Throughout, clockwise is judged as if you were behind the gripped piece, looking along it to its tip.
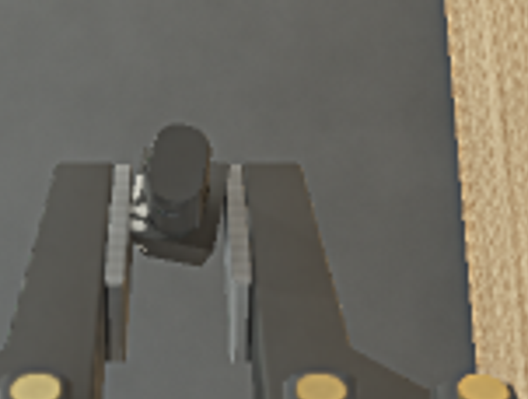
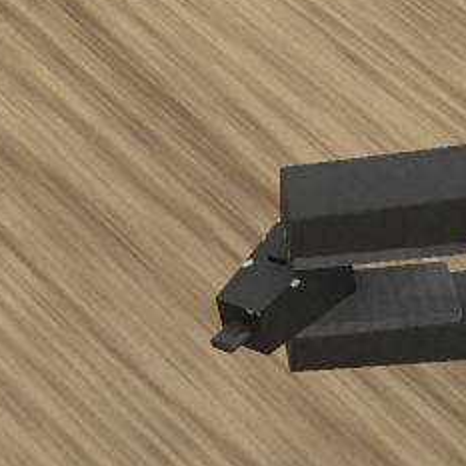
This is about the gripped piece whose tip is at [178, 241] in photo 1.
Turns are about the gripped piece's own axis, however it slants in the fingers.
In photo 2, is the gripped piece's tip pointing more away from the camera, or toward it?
toward

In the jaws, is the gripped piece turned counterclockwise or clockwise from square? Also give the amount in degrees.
clockwise, 12°

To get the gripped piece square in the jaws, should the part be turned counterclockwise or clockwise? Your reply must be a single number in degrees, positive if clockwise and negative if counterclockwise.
-12
